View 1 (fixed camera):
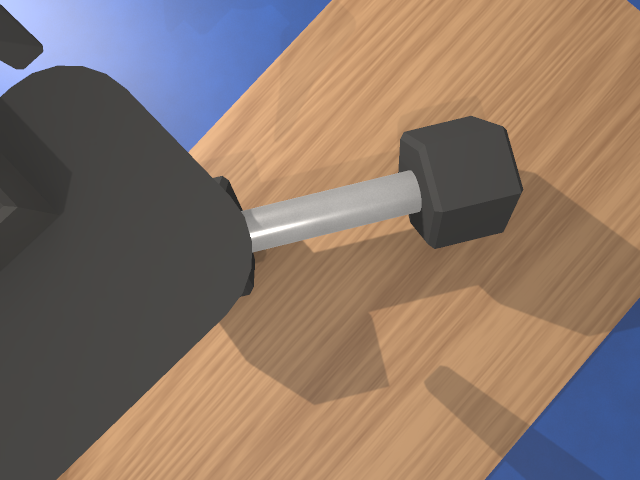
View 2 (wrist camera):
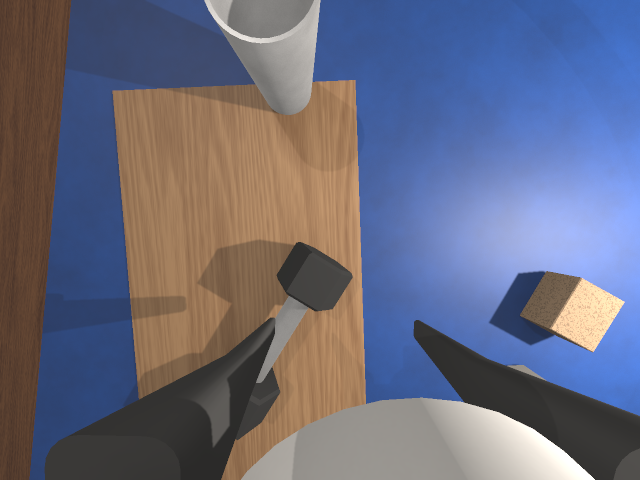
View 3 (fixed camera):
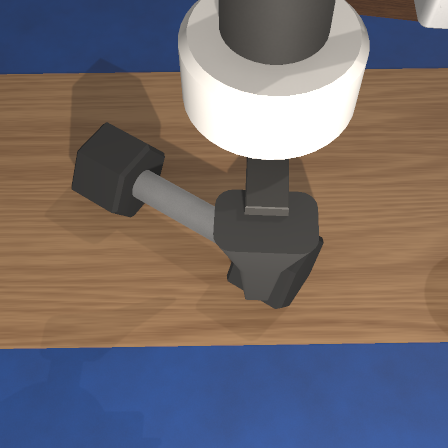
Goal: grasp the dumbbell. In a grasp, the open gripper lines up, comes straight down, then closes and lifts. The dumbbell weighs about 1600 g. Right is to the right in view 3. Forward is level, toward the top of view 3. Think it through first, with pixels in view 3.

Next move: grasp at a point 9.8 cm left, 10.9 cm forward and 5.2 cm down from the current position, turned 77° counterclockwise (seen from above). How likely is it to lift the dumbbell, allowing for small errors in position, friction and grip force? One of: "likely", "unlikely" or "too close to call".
Open fingertips: (65, 124) and (179, 150)
Their height above the table: 6.3 cm
Way in: clear.
Between the pads: nothing. They close 0.3 cm short of it.
Answer: unlikely
